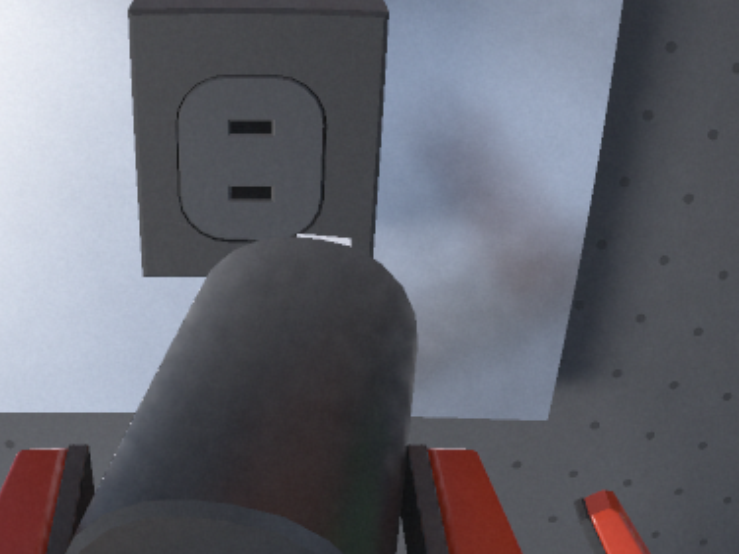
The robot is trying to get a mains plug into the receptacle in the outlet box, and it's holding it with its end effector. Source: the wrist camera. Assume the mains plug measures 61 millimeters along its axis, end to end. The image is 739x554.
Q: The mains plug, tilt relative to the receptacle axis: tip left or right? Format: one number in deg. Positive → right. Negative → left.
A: 9.2
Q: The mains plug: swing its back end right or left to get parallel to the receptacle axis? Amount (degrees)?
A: 9.2° right
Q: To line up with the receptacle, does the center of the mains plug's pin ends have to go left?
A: Yes
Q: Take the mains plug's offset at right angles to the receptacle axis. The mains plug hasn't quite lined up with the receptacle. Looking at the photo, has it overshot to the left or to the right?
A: It has overshot to the right.
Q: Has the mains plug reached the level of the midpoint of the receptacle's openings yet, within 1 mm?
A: No
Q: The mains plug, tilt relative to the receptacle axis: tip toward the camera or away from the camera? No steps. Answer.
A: Away
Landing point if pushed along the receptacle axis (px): (307, 119)
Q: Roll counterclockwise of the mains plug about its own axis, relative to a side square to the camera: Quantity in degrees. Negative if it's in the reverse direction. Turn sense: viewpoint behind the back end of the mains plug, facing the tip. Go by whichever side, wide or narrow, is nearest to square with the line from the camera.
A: 12.0
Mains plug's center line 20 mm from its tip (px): (298, 370)
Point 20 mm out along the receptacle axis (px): (248, 206)
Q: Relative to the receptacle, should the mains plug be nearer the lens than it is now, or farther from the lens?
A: Farther
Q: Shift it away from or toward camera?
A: Away
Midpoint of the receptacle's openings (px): (251, 161)
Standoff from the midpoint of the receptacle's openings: 62.2 mm
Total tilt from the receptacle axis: 9.8°
